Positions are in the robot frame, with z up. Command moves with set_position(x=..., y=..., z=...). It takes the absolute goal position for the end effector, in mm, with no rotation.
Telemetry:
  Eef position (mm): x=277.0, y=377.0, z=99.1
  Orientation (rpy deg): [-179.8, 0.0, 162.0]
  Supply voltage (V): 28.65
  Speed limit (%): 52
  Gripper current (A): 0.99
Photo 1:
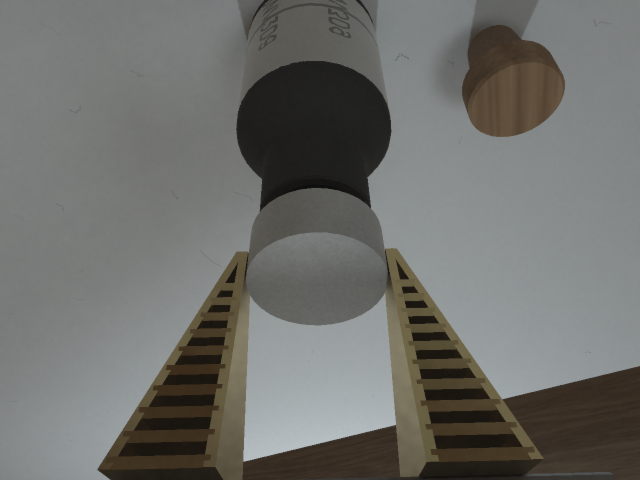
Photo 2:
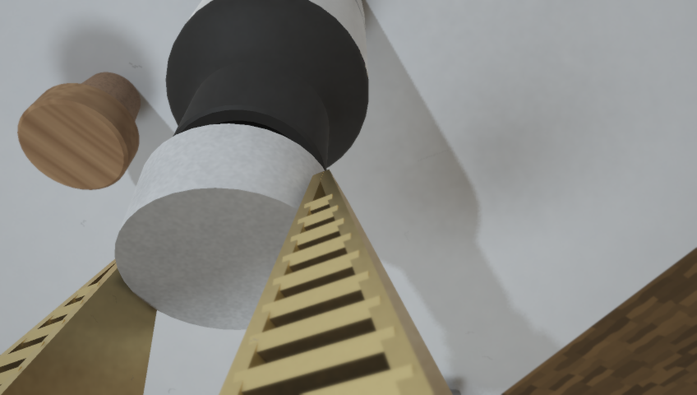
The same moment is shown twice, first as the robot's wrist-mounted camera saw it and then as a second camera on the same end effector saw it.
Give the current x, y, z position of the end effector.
x=277.0, y=377.0, z=99.1
